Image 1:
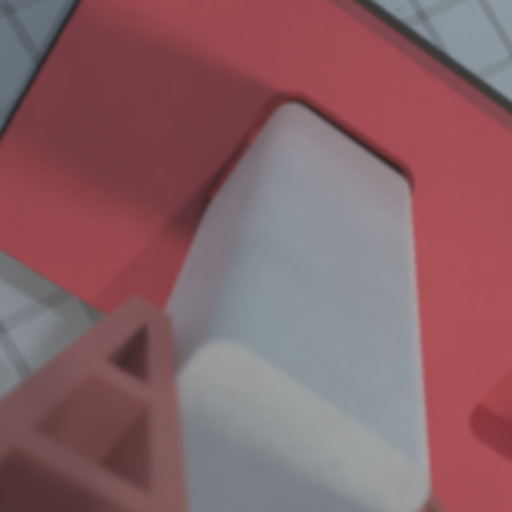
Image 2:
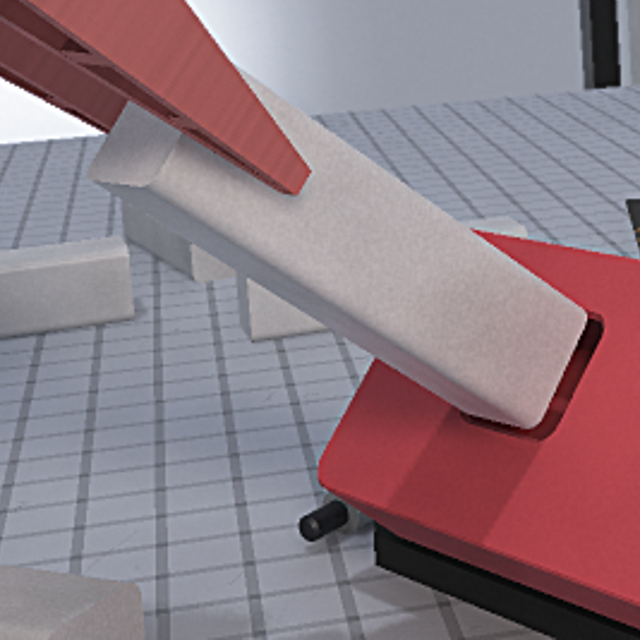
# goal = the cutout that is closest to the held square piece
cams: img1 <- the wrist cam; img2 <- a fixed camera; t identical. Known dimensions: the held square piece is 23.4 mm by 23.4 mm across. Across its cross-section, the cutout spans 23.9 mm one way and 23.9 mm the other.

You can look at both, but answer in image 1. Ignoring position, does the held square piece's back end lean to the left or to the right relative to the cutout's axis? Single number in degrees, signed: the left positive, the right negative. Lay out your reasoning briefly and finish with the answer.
Leading end at (304, 207)
50 mm back along its center line: (280, 341)
If it were straight, that would be at (321, 347)
The difference has a component of 40.5 px to the left
At about 9.02 px/mm, that's 40.5 / 9.02 = 4.5 mm
Its back end leans asin(4.5 / 50) = 5° that way, so its leading end points to the right
=> 5

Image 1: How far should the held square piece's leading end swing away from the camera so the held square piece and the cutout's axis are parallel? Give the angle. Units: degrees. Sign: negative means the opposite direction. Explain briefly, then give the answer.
If it were straight, the held square piece would be seen about 18° from end-on
It's seen about 17° from end-on
Its back end leans 18 - 17 = 1° nearer to the camera, so its leading end points further from the camera
=> -1

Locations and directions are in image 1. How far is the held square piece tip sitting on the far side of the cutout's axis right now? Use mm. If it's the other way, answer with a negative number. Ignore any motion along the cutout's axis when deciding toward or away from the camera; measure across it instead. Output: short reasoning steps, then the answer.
Image 1: leading end at (304, 207), cutout at (302, 200)
Image 2: leading end at (523, 361), cutout at (531, 367)
Let g be the gap along the axis, d the offset away from image 1's camera, and s the offset to the right in image 1
s ≈ 0.2 mm
In image 1 it looks 0.9 mm out along the axis: 0.31 g + 0.95 d = 0.9
In image 2 it looks 1.8 mm out along the axis: 0.75 g - 0.56 d - 0.34 s = 1.8
Solving: g = 2.6 mm, d = 0.1 mm
=> 0.1

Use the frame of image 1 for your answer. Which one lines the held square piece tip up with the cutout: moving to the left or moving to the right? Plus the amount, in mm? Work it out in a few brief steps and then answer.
Leading end at (304, 207), cutout at (302, 200)
Gap along the axis ≈ 2.6 mm
Pushed straight in, it lands at (304, 201)
Its miss has a component of 1.2 px to the right
Scale that way ≈ 6.77 px/mm
Offset = 1.2 / 6.77 = 0.2 mm
=> left, 0.2 mm
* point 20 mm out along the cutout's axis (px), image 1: (308, 246)
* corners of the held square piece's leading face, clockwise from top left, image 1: (286, 94), (418, 188), (321, 310), (195, 224)
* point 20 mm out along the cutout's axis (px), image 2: (463, 314)
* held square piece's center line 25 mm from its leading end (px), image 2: (426, 297)
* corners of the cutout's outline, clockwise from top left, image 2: (517, 300), (606, 320), (546, 440), (458, 414)
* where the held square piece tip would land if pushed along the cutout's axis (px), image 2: (532, 368)

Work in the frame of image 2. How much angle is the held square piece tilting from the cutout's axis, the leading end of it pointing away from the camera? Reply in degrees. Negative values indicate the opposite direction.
-4

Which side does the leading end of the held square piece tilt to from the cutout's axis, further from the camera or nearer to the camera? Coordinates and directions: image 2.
nearer
